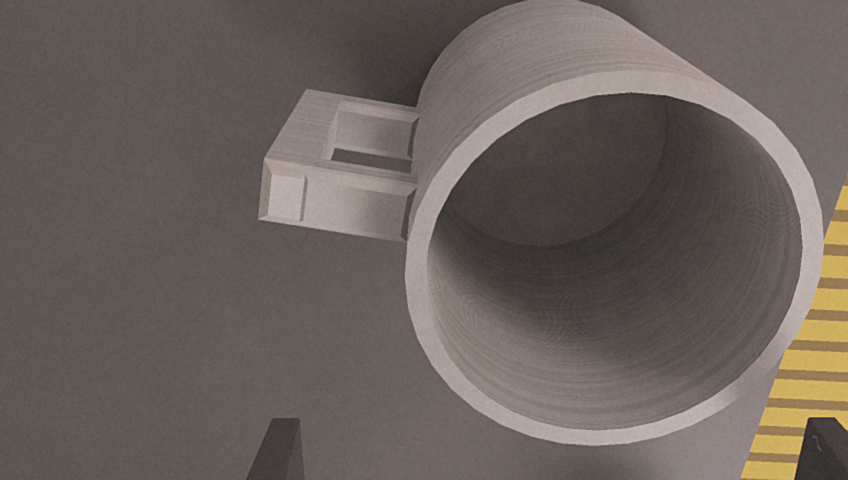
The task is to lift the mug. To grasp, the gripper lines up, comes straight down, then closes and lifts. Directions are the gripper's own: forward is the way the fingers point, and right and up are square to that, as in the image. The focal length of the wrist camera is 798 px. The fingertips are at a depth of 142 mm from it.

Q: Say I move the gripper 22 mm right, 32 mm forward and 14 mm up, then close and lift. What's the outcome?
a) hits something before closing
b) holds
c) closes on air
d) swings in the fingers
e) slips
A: a

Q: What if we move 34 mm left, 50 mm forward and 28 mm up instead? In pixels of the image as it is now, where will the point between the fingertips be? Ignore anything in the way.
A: [374, 213]
